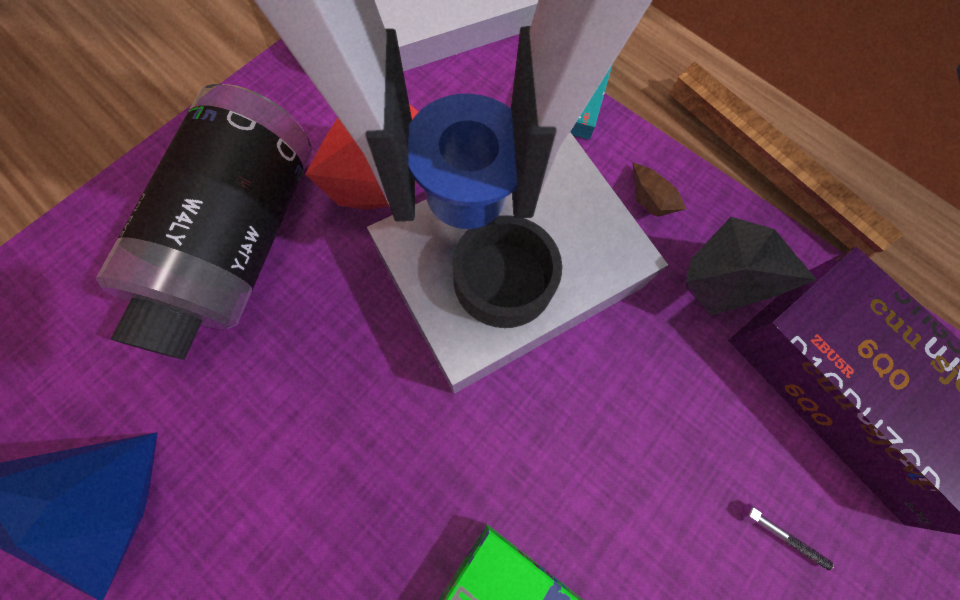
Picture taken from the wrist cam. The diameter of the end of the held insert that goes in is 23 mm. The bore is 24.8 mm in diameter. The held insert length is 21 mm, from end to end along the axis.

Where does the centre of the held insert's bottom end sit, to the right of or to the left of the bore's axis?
Left

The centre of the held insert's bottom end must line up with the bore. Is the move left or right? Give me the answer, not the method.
Right

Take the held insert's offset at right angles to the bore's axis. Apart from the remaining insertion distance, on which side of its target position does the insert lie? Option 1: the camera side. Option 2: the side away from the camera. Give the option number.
2

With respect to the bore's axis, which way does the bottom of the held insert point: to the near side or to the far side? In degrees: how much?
0 deg
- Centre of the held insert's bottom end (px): [466, 192]
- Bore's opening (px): [507, 264]
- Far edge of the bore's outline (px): [511, 223]
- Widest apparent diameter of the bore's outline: 91 px
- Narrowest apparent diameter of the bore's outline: 83 px
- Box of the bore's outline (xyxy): [462, 223, 552, 307]
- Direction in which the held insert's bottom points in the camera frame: [-0.06, 0.31, 0.95]

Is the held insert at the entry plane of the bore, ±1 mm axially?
Yes
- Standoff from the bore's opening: 0.4 mm
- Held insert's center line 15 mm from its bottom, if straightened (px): [466, 160]
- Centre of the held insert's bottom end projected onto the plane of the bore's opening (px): [466, 193]
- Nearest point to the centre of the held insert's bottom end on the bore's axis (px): [507, 263]
